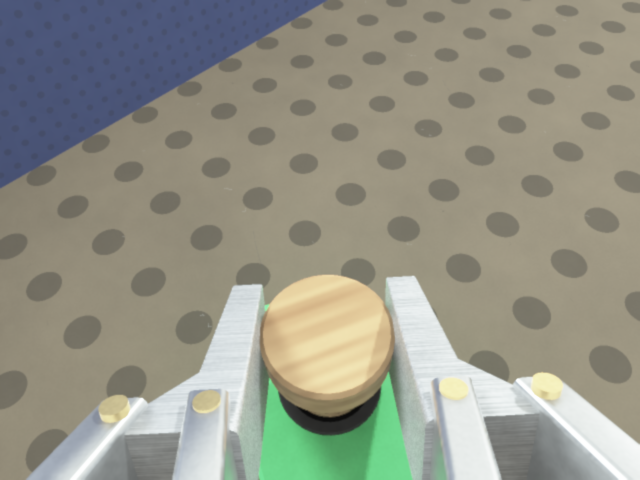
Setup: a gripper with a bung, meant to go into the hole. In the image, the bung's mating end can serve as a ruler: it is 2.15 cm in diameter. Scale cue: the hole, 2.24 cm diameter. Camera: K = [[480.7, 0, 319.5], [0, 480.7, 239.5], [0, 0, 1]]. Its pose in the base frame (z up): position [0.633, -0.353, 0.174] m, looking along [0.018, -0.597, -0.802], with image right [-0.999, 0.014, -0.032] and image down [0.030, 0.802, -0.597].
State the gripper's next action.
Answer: It's lined up and straight, so guide it straight in.

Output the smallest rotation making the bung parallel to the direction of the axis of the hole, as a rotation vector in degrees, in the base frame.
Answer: [0, 0, 0]

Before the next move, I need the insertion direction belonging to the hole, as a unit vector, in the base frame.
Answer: [0.00, 0.00, -1.00]

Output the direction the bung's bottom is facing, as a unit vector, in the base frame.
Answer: [0.00, 0.00, -1.00]
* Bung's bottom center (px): (329, 377)
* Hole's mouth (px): (329, 379)
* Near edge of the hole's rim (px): (331, 422)
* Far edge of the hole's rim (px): (327, 341)
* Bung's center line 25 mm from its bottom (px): (327, 337)
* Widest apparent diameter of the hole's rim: 83 px
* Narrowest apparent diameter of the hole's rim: 80 px
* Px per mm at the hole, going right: 3.7
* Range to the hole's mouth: 13.5 cm
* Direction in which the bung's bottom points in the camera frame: [0.03, 0.60, 0.80]
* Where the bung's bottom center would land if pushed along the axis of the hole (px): (329, 379)
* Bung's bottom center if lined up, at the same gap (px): (329, 377)
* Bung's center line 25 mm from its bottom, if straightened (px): (327, 337)
